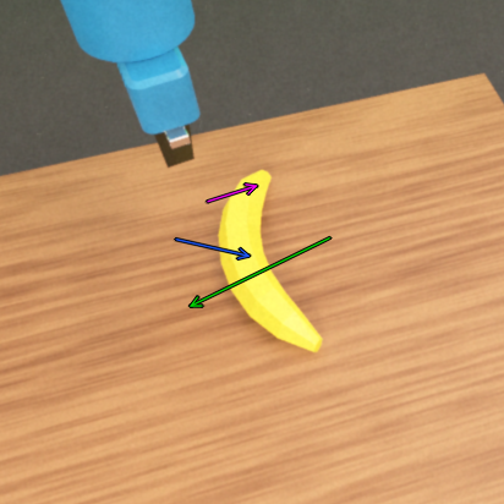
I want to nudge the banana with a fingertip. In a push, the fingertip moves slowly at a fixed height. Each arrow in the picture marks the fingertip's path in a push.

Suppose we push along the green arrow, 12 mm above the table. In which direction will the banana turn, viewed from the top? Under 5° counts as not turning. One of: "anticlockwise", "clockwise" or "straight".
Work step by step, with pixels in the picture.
The push goes from (329, 237) to (191, 305).
In the picture, it goes mostly left.
The center of mass is at (253, 255).
The push's line passes below the center of mass.
Pushing left, below the center of mass, turns it clockwise.
Answer: clockwise
